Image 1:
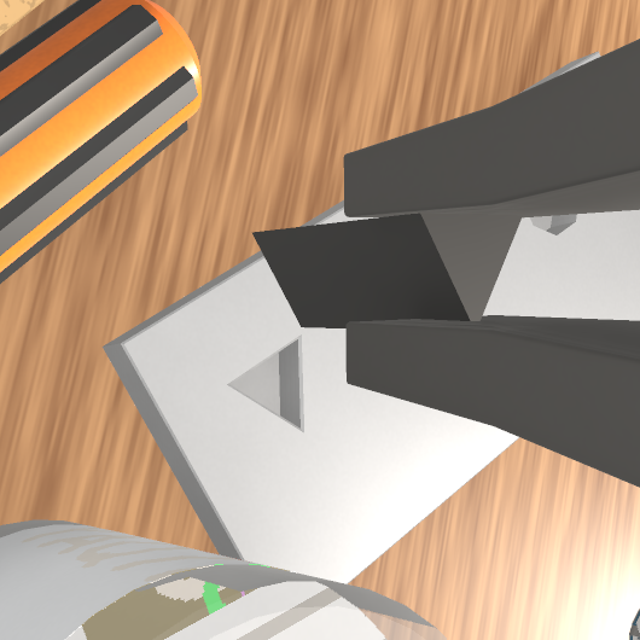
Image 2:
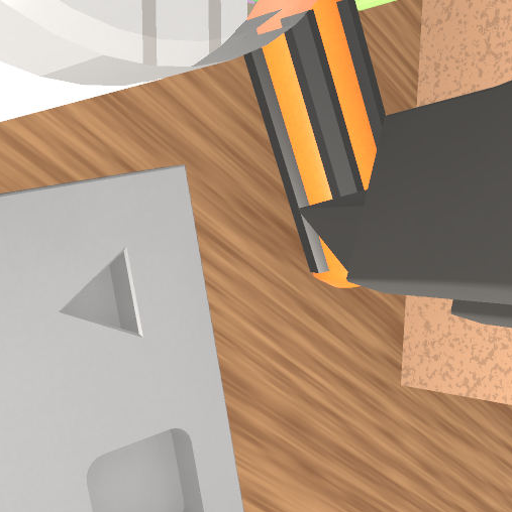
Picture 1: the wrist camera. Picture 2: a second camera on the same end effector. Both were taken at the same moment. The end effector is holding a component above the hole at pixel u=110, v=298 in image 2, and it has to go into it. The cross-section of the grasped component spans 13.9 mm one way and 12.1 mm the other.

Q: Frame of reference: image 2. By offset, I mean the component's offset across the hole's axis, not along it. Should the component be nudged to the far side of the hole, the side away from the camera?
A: No
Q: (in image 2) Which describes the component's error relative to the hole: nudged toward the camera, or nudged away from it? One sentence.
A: It's nudged away from the camera.
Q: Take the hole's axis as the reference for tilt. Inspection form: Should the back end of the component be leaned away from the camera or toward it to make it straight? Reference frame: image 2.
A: The back end should be leaned 6° away from the camera.
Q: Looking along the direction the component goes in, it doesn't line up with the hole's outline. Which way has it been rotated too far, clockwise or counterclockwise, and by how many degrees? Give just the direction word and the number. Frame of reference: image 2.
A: clockwise 27
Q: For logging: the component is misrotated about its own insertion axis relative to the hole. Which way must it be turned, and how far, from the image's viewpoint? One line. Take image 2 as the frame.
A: counterclockwise 27 degrees
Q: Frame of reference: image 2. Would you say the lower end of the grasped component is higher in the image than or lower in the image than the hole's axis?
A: higher
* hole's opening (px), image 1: [278, 383]
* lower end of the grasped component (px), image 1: [299, 264]
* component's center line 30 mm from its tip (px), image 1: [457, 254]
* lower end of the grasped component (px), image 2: [339, 224]
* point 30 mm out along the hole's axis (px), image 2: [204, 309]
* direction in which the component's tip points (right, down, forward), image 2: [-0.56, -0.04, 0.83]
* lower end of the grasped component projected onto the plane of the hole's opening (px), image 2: [205, 226]
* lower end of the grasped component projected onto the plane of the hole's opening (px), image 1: [175, 295]
